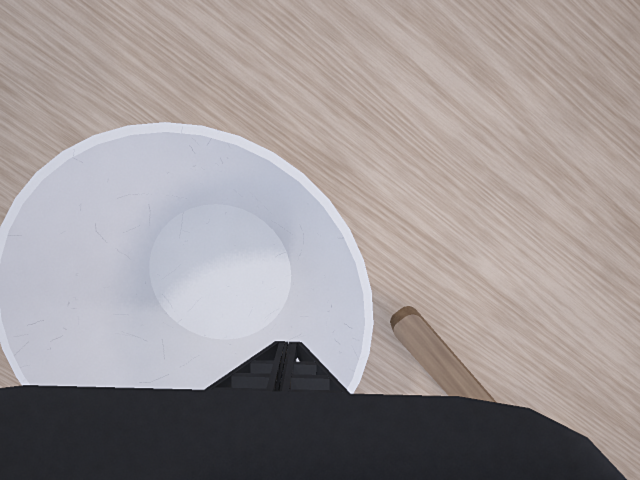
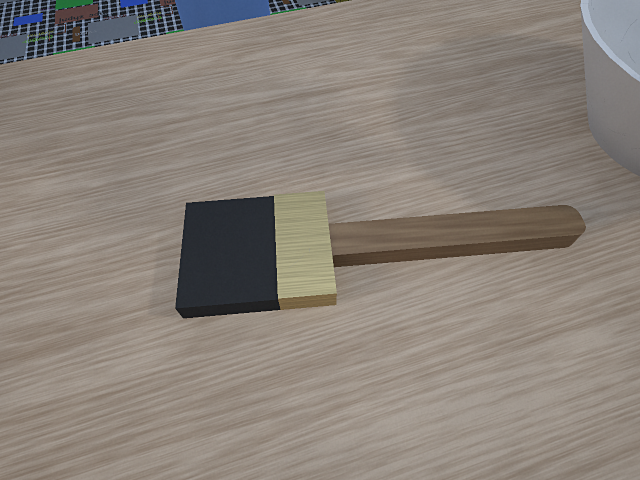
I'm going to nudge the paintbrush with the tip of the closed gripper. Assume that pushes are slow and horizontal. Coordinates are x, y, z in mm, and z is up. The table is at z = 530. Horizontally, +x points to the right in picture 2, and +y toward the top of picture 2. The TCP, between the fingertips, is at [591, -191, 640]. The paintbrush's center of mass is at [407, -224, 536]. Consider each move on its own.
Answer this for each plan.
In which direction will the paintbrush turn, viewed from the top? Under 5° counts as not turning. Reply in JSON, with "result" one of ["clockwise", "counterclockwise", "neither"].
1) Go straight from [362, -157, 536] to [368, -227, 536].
{"result": "counterclockwise"}
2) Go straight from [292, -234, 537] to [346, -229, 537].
{"result": "neither"}
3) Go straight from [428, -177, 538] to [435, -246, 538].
{"result": "clockwise"}
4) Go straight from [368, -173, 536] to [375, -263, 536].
{"result": "counterclockwise"}
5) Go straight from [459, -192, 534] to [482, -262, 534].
{"result": "clockwise"}
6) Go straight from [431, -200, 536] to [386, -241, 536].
{"result": "neither"}
